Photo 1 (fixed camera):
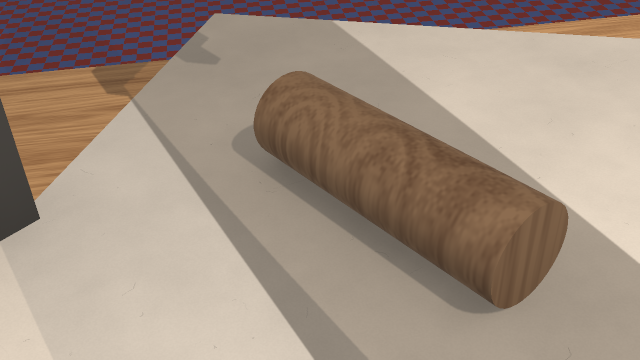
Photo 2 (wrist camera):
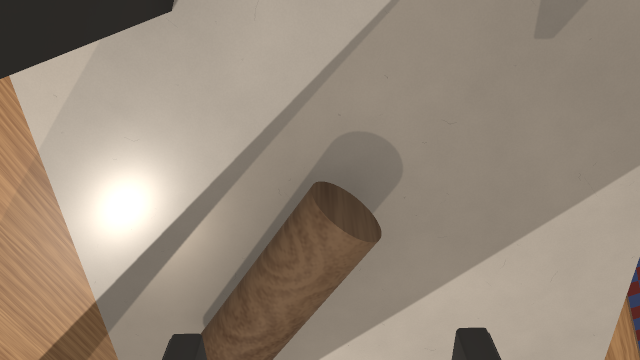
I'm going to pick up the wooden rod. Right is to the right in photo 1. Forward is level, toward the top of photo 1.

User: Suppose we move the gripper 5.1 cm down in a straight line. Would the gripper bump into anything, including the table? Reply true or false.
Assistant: false
